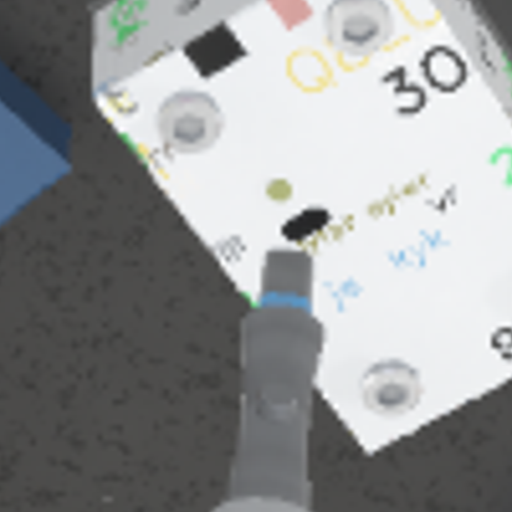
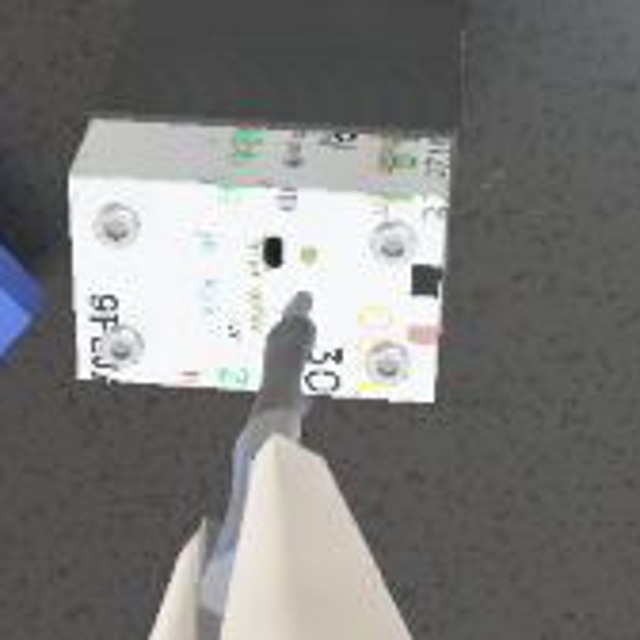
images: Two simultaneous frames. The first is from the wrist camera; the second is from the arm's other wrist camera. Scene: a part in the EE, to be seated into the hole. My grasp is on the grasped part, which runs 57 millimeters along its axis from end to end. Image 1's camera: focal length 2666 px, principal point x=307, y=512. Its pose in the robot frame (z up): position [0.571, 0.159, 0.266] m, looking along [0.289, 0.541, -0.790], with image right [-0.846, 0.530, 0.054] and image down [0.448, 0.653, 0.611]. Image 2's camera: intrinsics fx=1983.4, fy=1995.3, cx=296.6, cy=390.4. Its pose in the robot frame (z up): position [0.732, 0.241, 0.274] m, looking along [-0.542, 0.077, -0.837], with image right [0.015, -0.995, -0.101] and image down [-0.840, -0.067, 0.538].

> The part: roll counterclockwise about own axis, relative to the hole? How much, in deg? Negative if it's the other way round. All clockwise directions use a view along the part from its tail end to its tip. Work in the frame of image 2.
-38
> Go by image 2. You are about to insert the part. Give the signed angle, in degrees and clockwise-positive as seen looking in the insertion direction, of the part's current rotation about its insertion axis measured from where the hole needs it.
+38°
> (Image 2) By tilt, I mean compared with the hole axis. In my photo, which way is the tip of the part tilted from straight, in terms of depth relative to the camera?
Away from the camera
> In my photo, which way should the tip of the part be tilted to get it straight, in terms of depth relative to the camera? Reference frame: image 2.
Toward the camera
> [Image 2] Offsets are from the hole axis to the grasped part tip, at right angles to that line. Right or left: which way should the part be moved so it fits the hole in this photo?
left
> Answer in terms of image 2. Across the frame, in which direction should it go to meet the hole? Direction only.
left
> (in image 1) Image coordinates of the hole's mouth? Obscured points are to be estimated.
x=305, y=224
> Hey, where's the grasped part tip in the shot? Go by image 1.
x=289, y=259
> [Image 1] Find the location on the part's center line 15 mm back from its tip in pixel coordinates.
x=278, y=378
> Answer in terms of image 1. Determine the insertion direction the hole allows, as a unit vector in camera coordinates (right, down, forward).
[-0.05, -0.61, 0.79]
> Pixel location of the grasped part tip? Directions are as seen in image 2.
x=298, y=304
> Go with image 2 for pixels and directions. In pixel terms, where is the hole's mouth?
x=273, y=252
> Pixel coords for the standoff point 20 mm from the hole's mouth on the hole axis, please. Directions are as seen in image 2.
x=252, y=345
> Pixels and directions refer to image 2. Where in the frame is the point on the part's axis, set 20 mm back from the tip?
x=280, y=386
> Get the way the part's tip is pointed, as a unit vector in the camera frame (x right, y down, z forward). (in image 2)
[0.09, -0.44, 0.89]
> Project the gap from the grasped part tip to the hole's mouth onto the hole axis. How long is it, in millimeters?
10.7 mm
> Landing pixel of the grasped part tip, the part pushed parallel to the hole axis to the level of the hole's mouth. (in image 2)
x=307, y=256
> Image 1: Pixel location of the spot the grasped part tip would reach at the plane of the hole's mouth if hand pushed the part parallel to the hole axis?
x=282, y=188
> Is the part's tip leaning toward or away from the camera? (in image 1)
It's leaning toward the camera.
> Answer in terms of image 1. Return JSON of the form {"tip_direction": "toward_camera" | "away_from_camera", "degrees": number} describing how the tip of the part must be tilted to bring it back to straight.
{"tip_direction": "away_from_camera", "degrees": 3}
